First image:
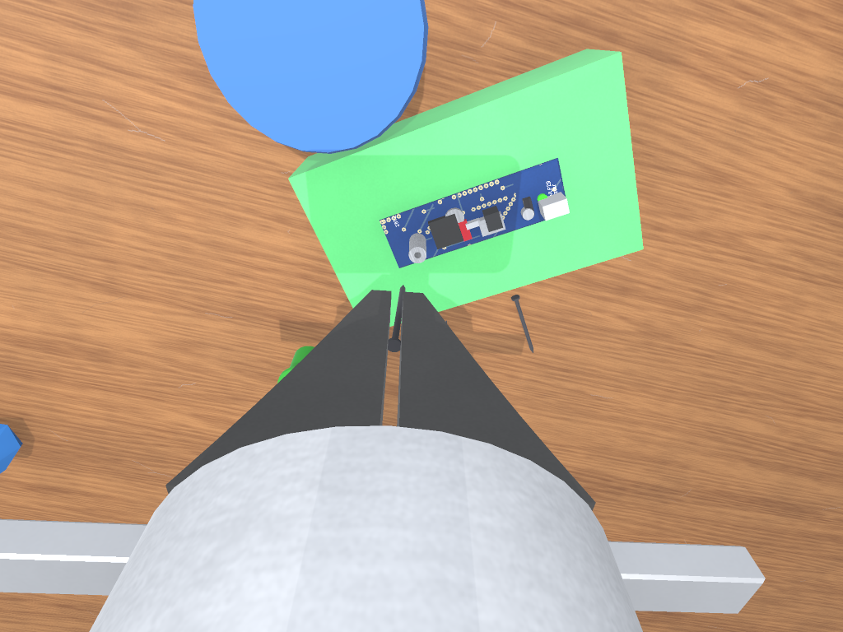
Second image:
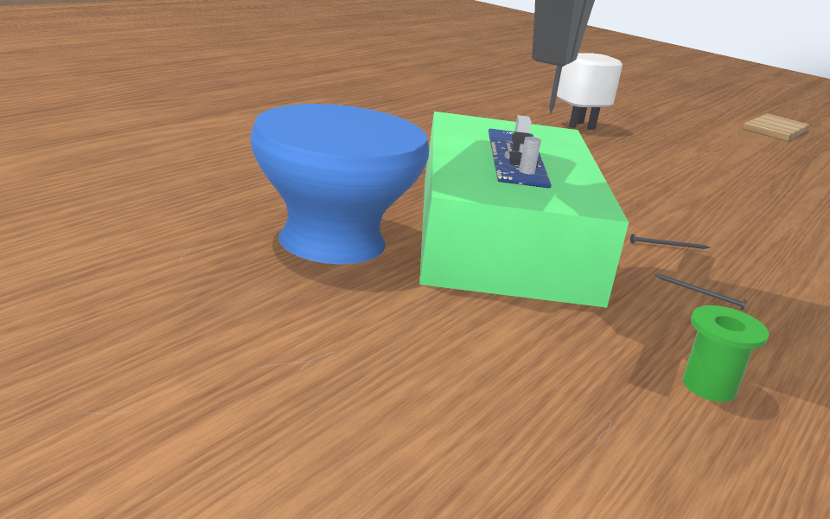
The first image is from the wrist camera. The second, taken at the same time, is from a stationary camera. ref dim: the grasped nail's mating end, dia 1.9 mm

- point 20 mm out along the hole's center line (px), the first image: (417, 280)
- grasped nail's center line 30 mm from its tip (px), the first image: (396, 333)
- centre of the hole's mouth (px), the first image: (417, 255)
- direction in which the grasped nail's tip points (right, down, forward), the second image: [-0.10, 0.88, 0.46]
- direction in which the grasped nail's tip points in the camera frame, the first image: [0.04, -0.52, 0.86]

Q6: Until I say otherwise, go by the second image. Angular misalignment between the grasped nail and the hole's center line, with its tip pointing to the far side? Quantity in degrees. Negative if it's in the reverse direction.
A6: 2
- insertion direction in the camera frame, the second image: [-0.12, 0.90, 0.42]
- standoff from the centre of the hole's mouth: 12 mm
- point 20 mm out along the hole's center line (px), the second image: (542, 88)
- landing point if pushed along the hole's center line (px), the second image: (544, 145)
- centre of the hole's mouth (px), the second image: (533, 139)
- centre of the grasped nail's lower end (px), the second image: (550, 113)
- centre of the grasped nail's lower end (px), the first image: (403, 285)
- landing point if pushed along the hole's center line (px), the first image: (404, 269)

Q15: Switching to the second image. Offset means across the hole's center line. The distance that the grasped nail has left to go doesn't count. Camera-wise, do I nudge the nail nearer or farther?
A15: farther

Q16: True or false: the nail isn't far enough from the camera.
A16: True
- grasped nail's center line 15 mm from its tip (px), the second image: (557, 74)
